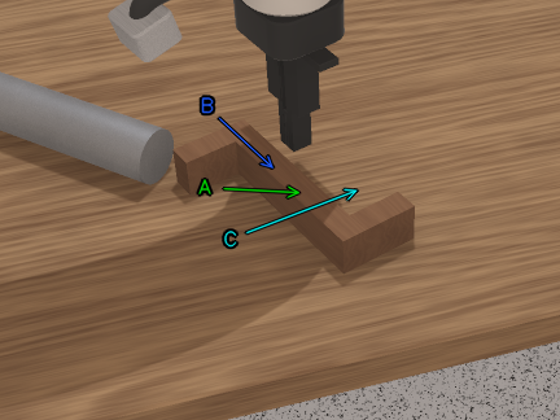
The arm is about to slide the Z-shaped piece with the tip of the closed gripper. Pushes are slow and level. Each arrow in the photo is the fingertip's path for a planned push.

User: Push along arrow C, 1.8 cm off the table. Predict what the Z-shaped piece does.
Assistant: It slides, and turns counterclockwise by about 30° (seen from above).
